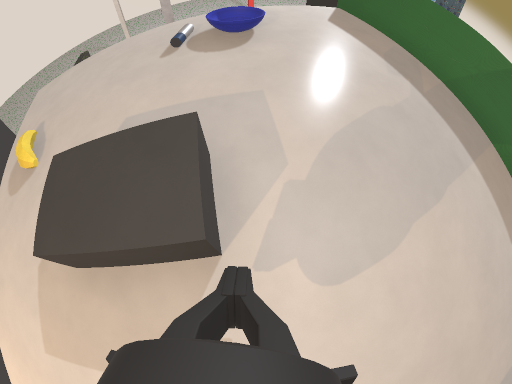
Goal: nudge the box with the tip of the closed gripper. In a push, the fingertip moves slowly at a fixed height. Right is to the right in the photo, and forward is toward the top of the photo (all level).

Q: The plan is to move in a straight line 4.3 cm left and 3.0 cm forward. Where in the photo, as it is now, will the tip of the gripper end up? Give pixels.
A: (173, 232)

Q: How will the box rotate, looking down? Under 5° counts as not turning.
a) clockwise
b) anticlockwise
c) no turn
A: b
